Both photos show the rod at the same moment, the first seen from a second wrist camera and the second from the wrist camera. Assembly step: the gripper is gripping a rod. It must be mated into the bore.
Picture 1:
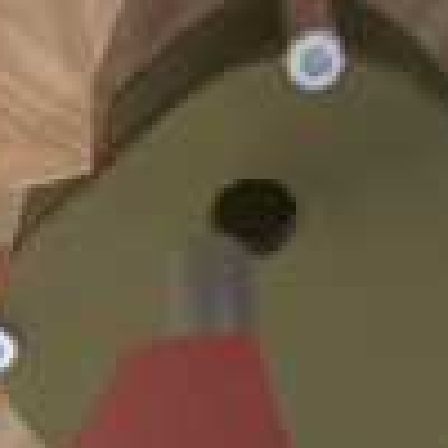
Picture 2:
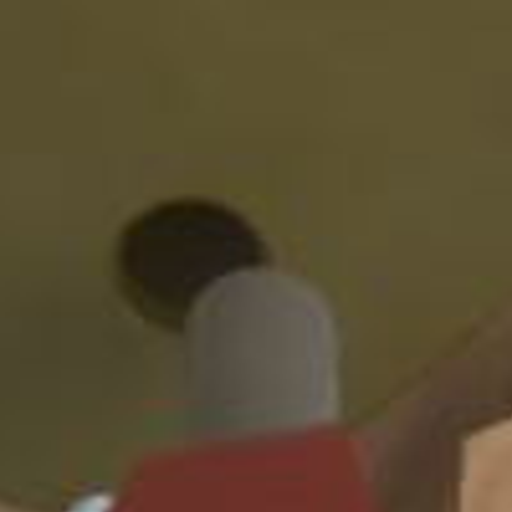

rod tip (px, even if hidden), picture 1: (215, 268)
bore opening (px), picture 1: (255, 219)
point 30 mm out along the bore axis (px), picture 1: (266, 375)
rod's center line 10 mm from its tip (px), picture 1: (215, 319)
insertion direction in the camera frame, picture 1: [0.00, -0.48, 0.88]
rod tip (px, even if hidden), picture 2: (259, 327)
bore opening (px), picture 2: (189, 273)
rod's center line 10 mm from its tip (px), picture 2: (258, 416)
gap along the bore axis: 9 mm
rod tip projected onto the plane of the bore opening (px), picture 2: (260, 258)
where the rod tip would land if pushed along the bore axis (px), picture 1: (214, 228)
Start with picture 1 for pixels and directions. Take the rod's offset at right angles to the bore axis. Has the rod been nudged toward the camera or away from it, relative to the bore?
Away from it
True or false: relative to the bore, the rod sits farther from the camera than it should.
True
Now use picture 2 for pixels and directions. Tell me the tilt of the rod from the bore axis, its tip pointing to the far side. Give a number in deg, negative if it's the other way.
0
